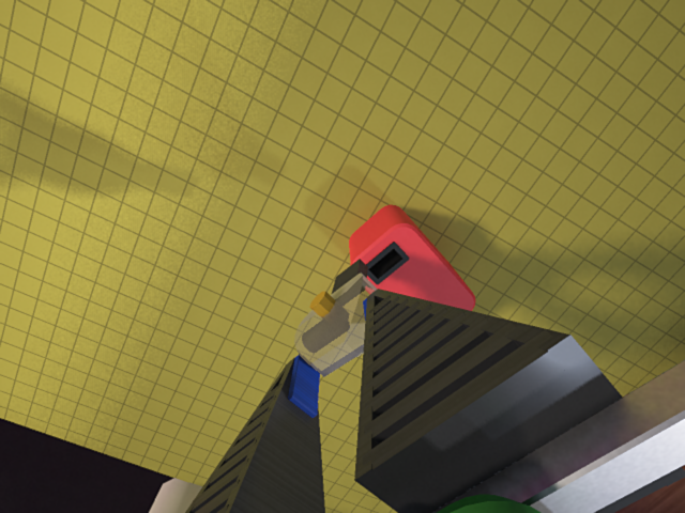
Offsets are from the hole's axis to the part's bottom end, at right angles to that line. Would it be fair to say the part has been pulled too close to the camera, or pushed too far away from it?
pulled
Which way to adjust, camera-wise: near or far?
Far.
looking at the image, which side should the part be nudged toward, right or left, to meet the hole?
right
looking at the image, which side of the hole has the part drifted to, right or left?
left
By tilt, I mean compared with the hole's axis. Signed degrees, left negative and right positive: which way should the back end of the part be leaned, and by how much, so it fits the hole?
+9°
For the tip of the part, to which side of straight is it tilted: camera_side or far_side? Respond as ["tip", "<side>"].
["tip", "camera_side"]
